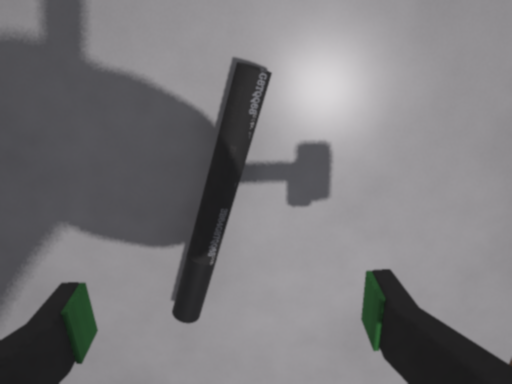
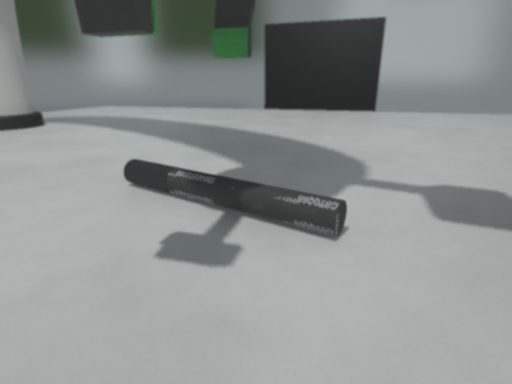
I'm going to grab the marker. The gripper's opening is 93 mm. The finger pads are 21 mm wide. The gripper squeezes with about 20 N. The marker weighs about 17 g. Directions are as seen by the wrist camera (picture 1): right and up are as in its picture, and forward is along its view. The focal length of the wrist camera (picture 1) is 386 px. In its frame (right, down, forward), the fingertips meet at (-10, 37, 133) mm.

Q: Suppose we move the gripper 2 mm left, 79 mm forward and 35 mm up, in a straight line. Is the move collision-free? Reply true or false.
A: false

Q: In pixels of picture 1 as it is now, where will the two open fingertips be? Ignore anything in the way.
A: (150, 200) and (319, 193)

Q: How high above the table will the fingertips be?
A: -9 mm

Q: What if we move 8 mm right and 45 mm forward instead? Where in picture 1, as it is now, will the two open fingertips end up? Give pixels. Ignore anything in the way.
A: (151, 278) and (352, 269)

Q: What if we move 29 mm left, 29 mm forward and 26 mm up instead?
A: (52, 223) and (275, 214)
